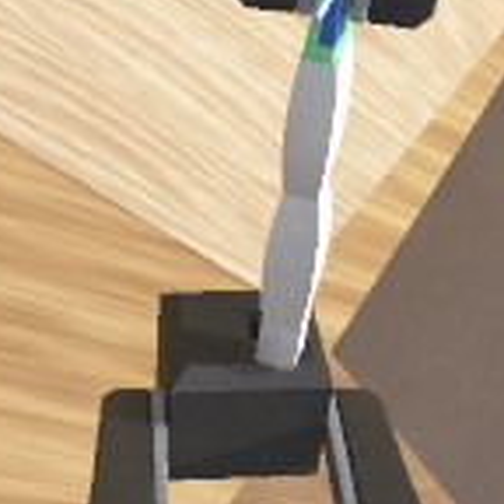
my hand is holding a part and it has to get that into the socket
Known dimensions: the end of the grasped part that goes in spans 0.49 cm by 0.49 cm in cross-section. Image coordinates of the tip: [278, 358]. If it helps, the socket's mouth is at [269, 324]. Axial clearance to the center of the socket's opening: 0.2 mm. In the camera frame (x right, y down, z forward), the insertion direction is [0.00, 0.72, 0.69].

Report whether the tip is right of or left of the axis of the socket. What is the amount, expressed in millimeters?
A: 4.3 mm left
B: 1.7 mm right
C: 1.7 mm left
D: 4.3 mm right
B
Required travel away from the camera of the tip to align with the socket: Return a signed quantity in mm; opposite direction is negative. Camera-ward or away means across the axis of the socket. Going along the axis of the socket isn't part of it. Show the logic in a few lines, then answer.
Tip at [278, 358], socket at [269, 324]
Gap along the axis ≈ 0.2 mm
Pushed straight in, it lands at [278, 360]
Its miss has a component of 33.7 px towards the camera
Scale that way ≈ 5.38 px/mm
Offset = 33.7 / 5.38 = 6.3 mm
Final answer: 6.3
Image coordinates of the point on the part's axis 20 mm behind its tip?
[299, 228]
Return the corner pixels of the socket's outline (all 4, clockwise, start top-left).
[245, 311], [286, 310], [293, 338], [251, 339]
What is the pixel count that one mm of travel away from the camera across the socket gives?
5.2
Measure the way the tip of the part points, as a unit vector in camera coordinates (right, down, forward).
[-0.03, 0.72, 0.69]
